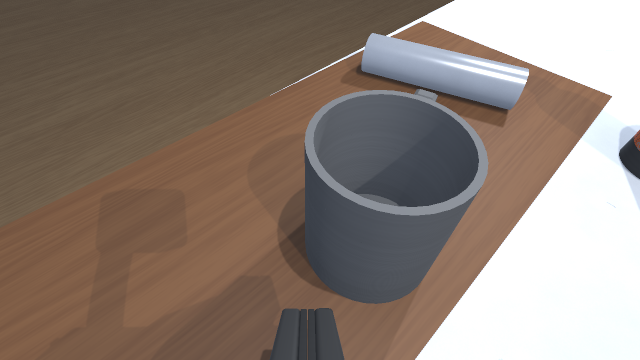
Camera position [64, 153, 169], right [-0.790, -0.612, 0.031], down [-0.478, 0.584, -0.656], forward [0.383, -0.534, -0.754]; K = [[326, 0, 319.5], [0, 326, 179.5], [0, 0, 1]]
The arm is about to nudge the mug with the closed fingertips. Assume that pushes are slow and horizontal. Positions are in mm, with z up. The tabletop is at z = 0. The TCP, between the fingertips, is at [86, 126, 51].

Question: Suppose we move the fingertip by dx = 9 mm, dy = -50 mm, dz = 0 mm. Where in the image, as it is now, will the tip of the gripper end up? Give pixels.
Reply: [364, 219]

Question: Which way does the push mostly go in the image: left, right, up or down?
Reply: up

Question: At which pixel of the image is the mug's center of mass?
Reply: [380, 199]

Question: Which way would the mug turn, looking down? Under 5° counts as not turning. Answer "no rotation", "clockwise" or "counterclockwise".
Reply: no rotation

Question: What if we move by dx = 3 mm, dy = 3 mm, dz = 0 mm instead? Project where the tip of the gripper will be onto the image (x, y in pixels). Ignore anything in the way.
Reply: [295, 330]
